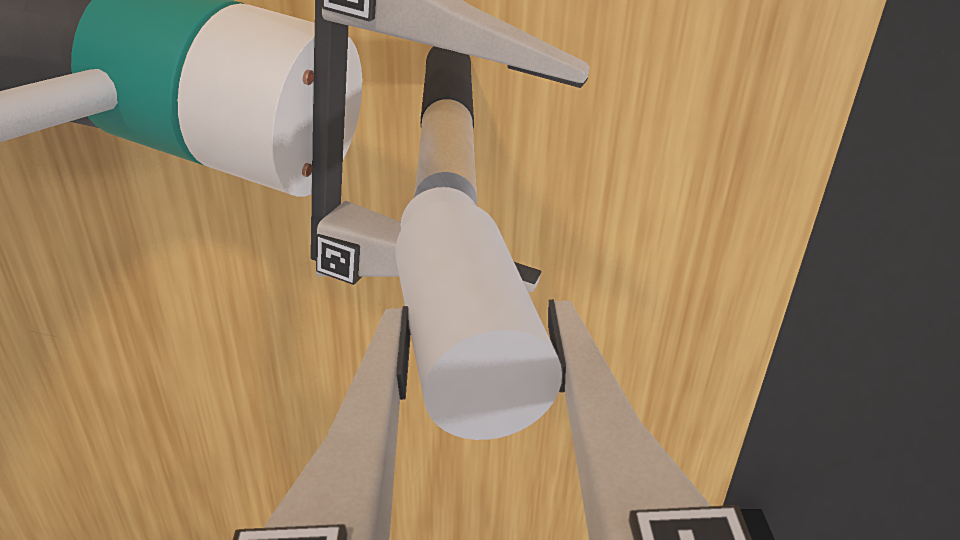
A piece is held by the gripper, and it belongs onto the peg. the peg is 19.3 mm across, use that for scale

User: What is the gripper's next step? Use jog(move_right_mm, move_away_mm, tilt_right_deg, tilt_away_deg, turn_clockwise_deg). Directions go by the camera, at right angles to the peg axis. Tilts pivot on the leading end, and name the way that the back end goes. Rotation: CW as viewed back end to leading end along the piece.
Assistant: jog(1.4, -1.9, -10, 2, 0)
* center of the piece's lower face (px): x=440, y=223
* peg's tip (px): x=445, y=200
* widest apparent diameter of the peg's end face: 63 px
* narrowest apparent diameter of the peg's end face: 55 px
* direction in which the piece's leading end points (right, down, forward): [-0.20, -0.52, 0.83]
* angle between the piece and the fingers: 10 degrees
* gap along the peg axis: 11 mm
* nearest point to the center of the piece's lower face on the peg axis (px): x=445, y=217
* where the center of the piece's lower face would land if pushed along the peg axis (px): x=441, y=205
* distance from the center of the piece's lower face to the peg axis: 2 mm
